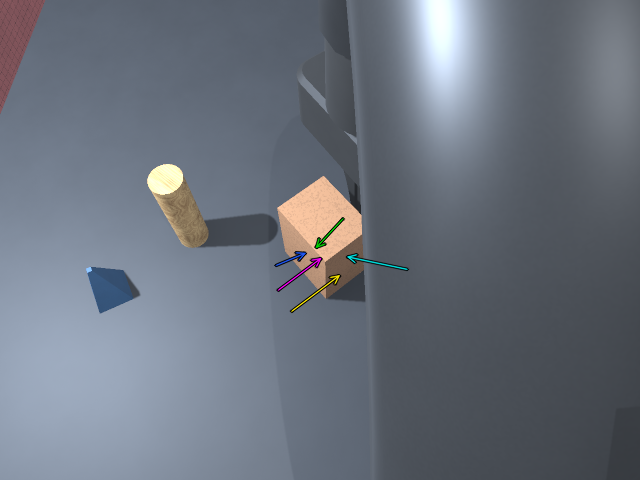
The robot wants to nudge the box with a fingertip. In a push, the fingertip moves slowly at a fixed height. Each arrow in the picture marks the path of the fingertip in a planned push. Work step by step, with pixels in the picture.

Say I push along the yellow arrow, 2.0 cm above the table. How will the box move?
Center of mass: [324, 240]
Path: [291, 311] to [338, 275]
Looking along the push, its line passes 2.9 cm right of the center of mass.
Pushing on the right turns it counterclockwise.
Answer: It slides, and turns counterclockwise by about 30° (seen from above).
